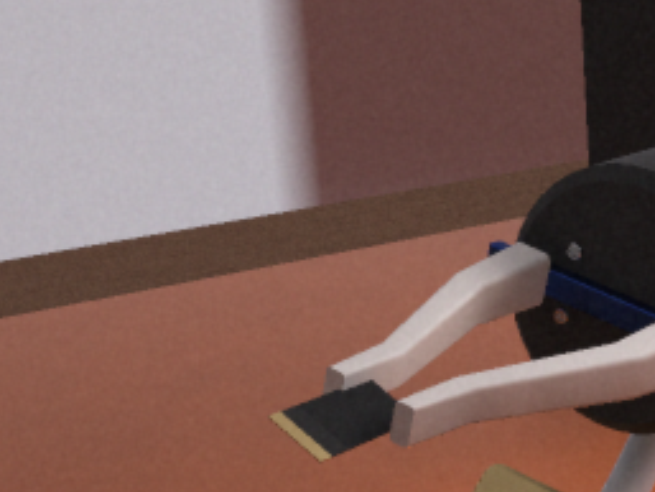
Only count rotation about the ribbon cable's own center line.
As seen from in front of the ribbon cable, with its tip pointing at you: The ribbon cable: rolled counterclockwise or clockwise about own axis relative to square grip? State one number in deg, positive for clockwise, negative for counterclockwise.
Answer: 15.2
